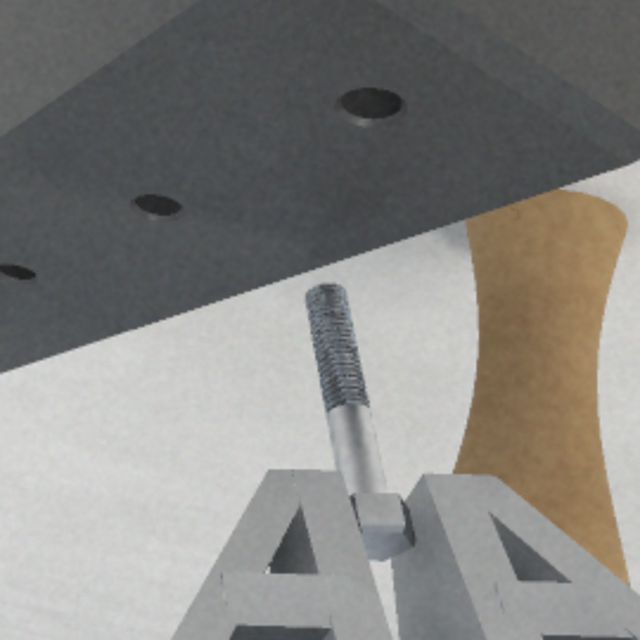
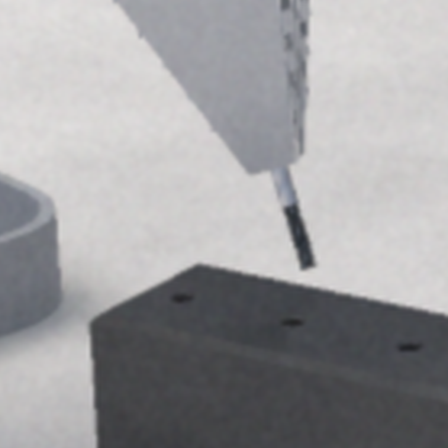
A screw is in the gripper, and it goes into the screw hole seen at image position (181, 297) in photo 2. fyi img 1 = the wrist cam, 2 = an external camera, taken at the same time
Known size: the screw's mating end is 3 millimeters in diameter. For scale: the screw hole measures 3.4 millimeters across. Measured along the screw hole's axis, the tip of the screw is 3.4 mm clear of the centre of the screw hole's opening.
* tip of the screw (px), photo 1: (325, 294)
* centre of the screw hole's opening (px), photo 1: (370, 107)
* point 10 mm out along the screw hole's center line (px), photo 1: (351, 262)
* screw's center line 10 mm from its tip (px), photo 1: (348, 413)
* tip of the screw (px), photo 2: (309, 268)
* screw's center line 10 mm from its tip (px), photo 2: (290, 205)
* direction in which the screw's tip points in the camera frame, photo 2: [0.28, 0.95, 0.12]
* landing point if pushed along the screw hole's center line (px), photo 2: (310, 289)
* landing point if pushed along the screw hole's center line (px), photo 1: (330, 252)
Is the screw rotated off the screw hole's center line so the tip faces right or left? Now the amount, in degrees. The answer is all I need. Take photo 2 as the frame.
14° right
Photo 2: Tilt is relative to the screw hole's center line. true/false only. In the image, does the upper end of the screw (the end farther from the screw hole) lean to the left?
true
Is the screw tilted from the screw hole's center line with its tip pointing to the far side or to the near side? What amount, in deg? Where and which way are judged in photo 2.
13° to the near side
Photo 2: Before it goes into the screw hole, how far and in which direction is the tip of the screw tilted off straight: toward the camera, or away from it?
13° toward the camera
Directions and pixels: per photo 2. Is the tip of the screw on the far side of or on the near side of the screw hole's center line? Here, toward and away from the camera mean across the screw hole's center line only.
far side
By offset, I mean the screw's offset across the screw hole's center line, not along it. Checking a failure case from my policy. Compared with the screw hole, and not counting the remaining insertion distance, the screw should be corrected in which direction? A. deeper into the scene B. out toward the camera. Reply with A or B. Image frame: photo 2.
B
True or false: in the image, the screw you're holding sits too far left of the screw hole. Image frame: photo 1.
True
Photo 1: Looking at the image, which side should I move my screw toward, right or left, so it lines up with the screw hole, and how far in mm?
Right, 1.3 mm
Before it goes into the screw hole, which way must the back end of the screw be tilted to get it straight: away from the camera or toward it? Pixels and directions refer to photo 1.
The back end must be tilted 13° away from the camera.
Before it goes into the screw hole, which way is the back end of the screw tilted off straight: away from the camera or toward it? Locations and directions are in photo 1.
The back end is tilted 13° toward the camera.
